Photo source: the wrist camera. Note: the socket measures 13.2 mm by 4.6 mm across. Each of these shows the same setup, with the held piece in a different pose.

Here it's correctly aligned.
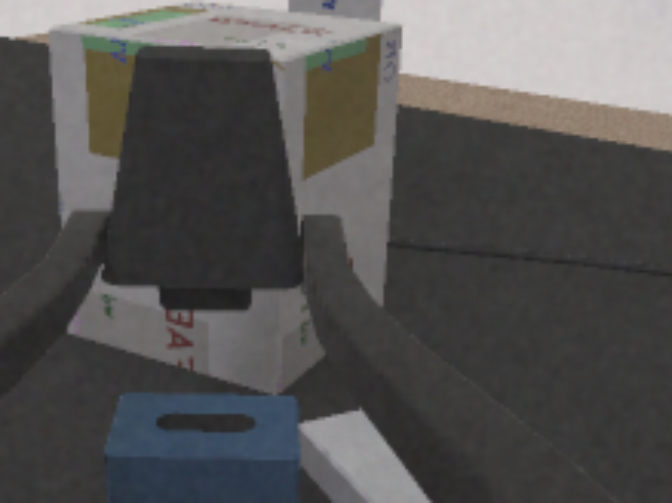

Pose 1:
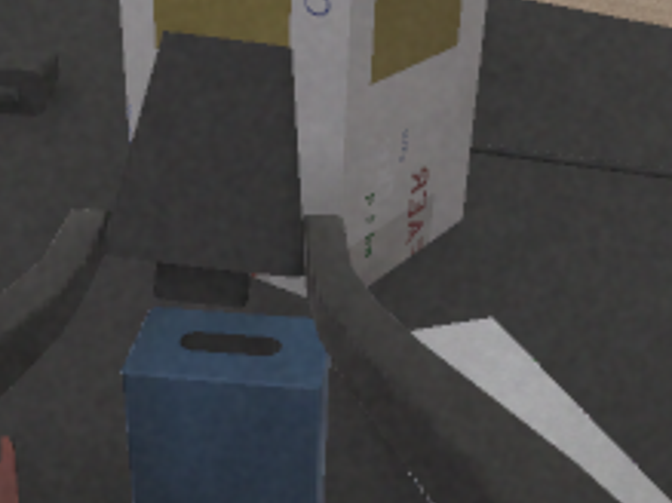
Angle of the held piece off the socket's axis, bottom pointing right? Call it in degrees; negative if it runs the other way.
-8
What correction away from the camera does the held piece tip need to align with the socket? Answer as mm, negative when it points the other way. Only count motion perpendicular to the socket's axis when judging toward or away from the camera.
0.7
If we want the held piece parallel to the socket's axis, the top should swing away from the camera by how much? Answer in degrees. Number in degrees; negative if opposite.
-19
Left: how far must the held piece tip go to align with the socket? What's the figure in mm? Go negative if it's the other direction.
-3.6

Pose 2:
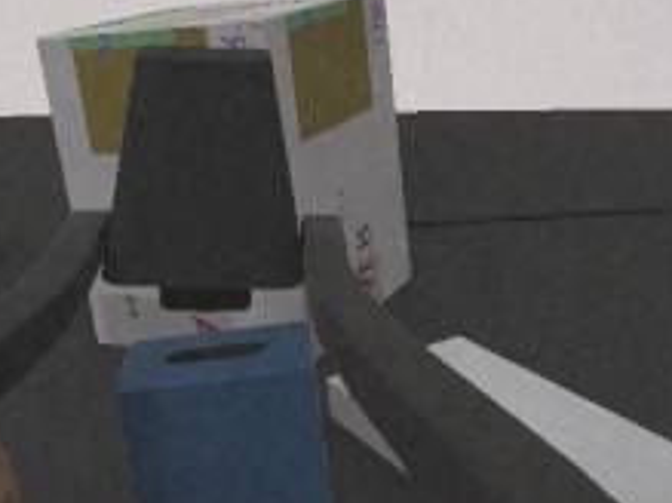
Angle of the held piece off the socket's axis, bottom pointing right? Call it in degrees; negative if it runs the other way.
-8
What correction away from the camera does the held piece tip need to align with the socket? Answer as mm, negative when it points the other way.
1.8
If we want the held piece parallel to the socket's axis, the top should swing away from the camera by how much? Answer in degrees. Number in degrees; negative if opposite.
5
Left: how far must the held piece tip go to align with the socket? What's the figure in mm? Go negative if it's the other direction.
-0.3

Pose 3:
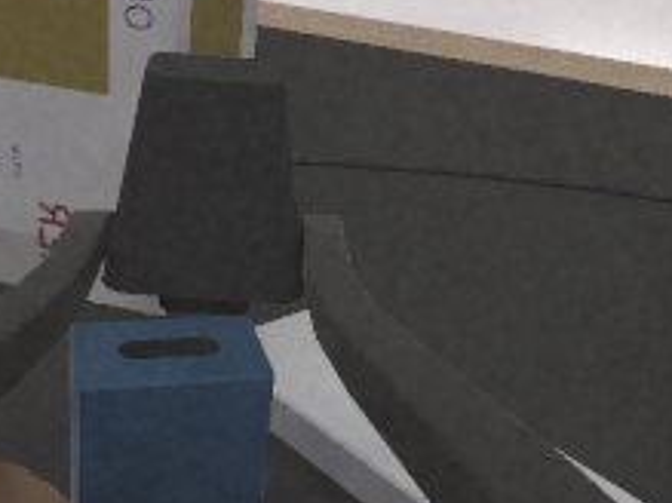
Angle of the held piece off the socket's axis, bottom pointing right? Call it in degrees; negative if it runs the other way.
0
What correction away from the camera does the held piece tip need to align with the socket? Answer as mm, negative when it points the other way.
-0.2
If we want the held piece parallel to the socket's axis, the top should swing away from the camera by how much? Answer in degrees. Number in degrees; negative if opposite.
4
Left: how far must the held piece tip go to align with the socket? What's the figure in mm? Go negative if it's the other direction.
4.1

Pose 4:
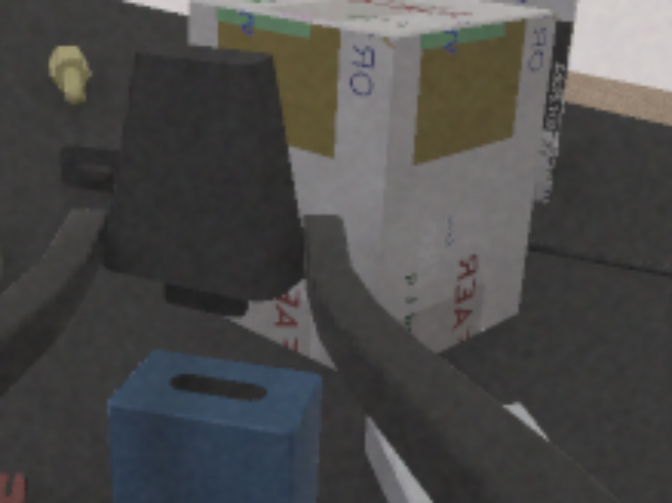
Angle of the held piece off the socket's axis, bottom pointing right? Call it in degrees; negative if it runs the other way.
0
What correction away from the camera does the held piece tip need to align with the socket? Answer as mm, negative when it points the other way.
-0.2
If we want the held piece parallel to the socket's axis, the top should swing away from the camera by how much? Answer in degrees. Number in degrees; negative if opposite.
0
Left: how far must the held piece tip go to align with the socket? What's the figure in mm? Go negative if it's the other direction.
-1.6

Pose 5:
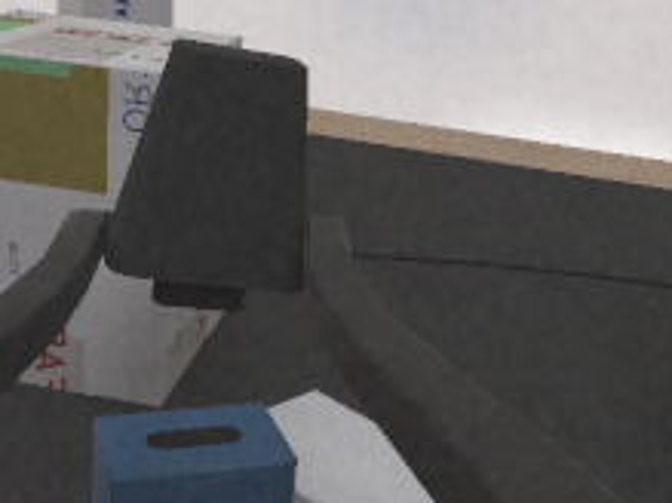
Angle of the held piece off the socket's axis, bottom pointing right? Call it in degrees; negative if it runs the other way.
-6
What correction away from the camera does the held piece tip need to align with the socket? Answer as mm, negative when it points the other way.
1.6
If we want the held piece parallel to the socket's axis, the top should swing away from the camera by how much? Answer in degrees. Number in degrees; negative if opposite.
-1
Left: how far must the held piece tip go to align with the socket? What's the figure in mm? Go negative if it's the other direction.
-0.7

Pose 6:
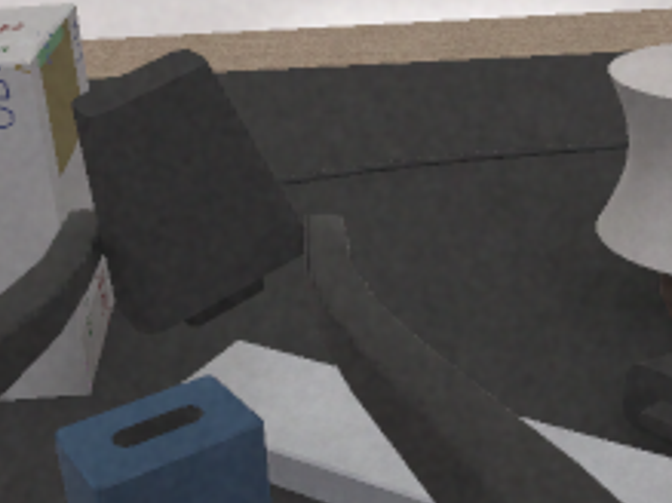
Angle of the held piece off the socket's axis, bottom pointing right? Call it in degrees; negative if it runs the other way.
13
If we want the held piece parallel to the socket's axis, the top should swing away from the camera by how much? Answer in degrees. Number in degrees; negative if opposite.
6
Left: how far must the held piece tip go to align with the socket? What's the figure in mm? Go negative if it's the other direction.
10.8

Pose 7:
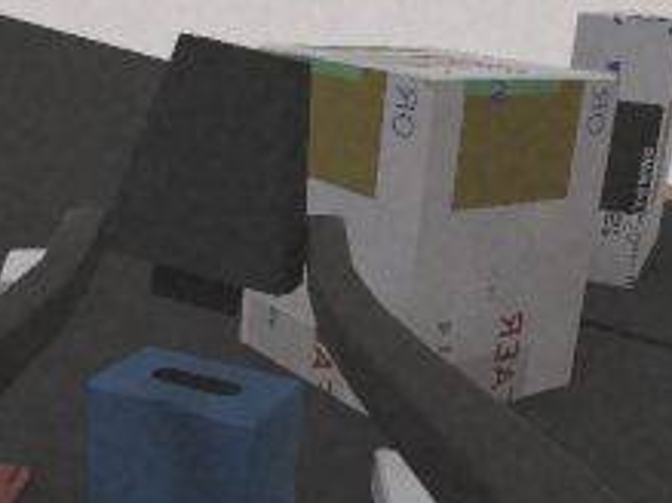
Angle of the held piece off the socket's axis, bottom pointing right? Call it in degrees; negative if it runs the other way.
-9
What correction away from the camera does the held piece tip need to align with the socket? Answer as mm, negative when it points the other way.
4.3
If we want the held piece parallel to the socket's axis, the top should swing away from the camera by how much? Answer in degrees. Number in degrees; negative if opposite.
-2
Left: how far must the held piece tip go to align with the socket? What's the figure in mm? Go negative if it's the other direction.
-0.8
